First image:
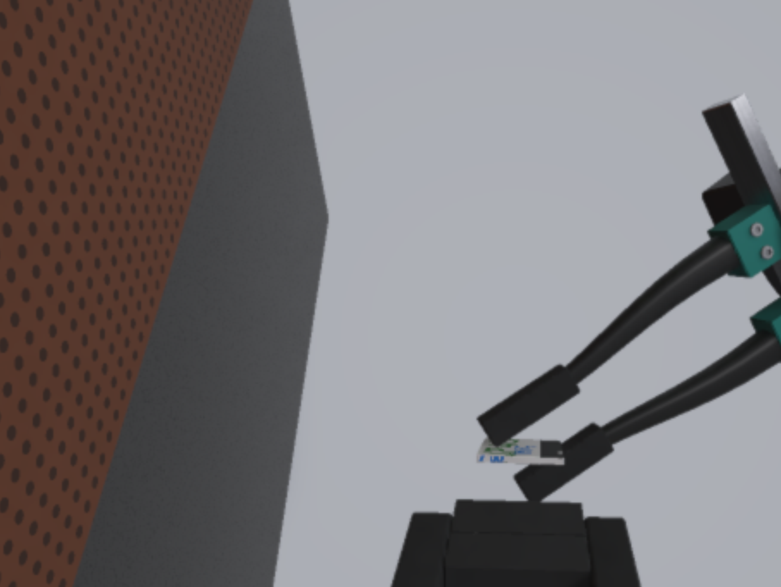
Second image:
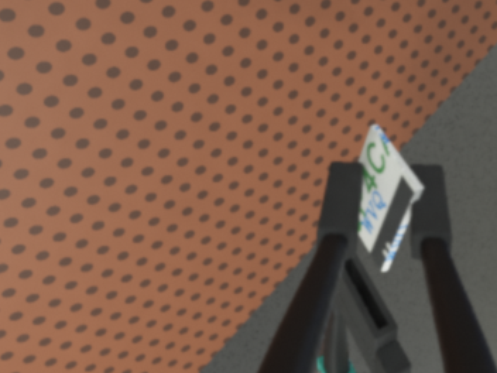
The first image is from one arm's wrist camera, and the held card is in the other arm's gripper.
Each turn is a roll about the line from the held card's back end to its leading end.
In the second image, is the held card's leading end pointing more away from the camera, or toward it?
away
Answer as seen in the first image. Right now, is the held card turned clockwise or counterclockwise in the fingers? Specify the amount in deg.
31.7° clockwise
